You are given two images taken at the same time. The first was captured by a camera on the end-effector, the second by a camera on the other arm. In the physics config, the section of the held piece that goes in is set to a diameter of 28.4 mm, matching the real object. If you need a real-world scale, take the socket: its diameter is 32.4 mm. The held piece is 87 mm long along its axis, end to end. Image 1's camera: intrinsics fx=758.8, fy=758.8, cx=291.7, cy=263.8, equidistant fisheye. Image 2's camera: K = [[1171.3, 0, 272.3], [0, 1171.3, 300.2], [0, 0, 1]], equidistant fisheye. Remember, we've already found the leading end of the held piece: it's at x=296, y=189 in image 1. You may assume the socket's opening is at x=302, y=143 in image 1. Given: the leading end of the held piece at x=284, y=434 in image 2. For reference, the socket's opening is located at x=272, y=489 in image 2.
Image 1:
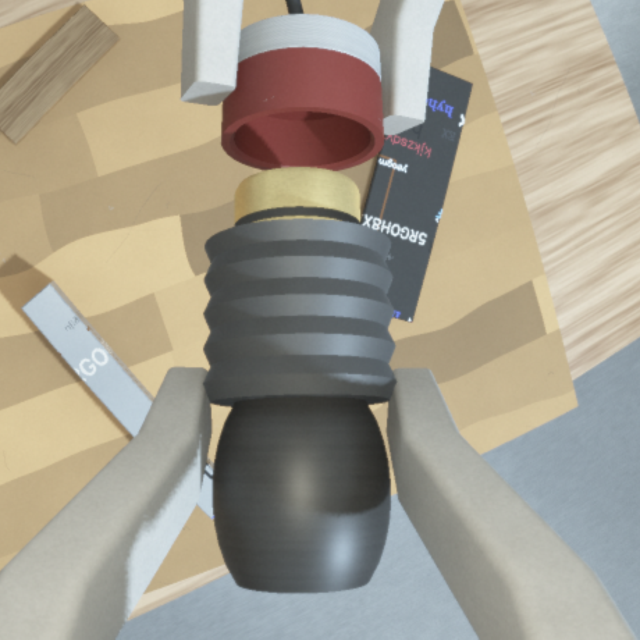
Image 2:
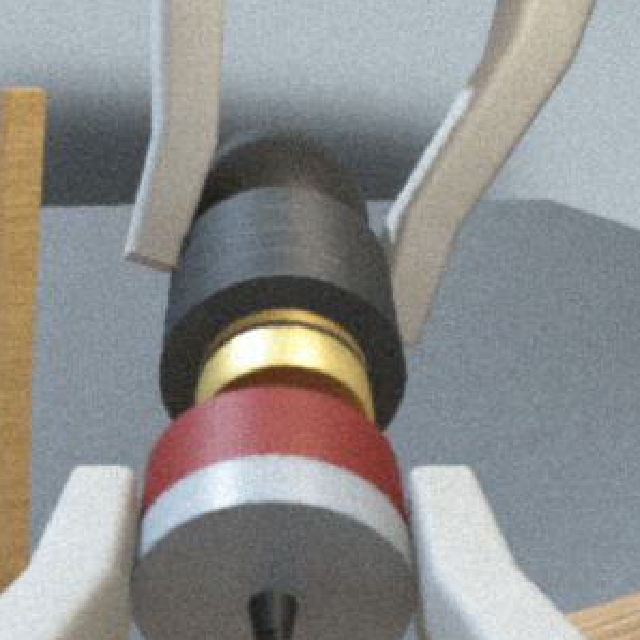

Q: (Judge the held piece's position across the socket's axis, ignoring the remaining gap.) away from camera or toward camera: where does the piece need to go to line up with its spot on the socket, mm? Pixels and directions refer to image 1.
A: away from camera, 1.6 mm
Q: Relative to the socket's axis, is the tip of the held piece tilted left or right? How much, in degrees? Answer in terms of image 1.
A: left, 1 deg
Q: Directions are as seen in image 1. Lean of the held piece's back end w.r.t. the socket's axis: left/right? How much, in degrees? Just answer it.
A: right, 1 deg
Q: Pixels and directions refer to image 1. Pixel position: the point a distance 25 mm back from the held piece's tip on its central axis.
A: x=298, y=296
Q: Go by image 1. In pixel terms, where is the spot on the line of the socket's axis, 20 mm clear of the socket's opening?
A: x=302, y=224
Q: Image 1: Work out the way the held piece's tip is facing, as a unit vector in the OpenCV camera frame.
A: [-0.01, -0.96, 0.26]
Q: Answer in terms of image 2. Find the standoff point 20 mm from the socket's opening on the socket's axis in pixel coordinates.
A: x=272, y=409
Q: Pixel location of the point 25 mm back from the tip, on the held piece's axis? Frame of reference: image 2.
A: x=281, y=344
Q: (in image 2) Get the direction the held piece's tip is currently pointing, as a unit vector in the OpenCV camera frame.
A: [0.01, 0.53, -0.84]
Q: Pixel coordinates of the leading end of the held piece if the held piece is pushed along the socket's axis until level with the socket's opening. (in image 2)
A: x=285, y=484
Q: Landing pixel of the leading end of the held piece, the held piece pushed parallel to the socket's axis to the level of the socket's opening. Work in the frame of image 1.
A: x=296, y=141
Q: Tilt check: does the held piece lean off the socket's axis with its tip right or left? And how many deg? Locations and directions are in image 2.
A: right, 1 deg
